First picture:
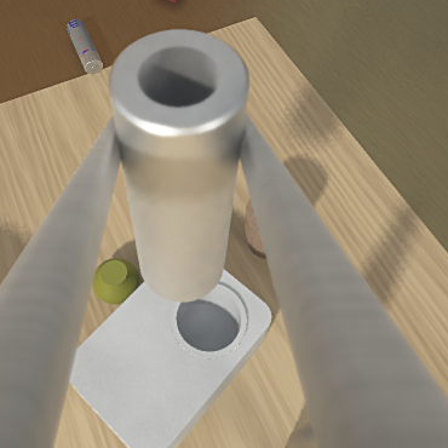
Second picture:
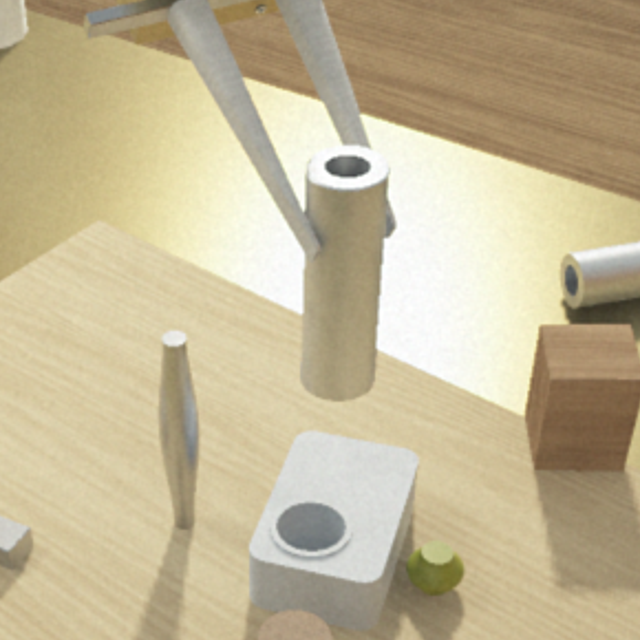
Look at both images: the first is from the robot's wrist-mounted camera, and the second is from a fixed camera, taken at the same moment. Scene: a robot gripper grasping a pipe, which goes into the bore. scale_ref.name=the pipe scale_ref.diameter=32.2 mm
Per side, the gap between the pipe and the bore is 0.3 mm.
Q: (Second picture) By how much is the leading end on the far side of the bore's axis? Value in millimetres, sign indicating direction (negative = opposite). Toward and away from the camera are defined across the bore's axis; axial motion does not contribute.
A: 10.2
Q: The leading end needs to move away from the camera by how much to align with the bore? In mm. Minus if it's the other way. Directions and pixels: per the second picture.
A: -10.2
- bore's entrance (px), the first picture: (208, 318)
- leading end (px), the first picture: (181, 261)
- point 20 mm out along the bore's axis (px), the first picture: (210, 305)
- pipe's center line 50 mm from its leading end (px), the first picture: (180, 193)
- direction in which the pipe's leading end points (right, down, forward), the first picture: [0.02, 0.57, 0.82]
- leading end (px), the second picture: (337, 377)
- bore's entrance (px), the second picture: (310, 526)
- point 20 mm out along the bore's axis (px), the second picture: (311, 495)
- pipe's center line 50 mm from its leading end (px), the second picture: (342, 281)
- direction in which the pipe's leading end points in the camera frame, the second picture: [0.05, 0.72, 0.70]
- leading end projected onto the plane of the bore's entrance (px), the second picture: (331, 512)
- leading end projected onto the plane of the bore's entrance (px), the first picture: (182, 327)
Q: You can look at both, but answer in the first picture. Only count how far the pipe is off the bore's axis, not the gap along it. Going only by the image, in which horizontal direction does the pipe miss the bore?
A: Leftward
